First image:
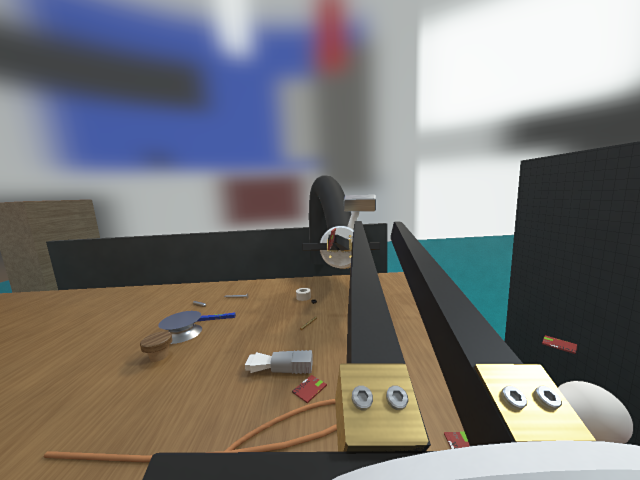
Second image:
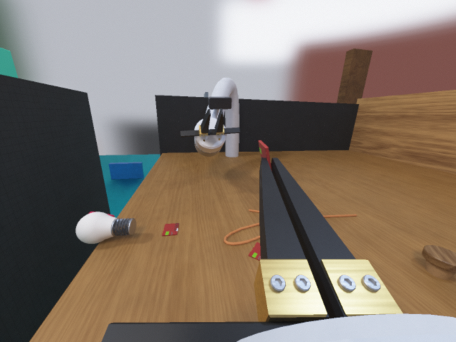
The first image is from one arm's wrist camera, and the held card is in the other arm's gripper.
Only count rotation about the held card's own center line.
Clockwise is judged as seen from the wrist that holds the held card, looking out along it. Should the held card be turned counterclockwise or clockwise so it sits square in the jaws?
Clockwise

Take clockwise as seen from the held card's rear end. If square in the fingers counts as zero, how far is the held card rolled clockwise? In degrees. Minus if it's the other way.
-13.5

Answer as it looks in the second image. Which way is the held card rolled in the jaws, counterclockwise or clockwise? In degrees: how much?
Counterclockwise, 13.5°
